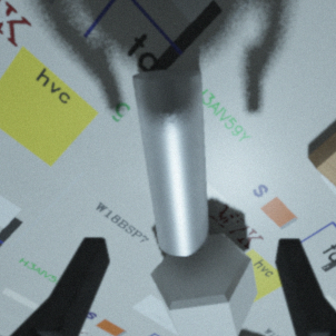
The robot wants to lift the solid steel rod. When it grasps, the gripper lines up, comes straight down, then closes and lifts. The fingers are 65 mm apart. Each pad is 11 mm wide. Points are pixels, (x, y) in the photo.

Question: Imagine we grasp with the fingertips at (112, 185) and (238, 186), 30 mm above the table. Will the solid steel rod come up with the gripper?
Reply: No.
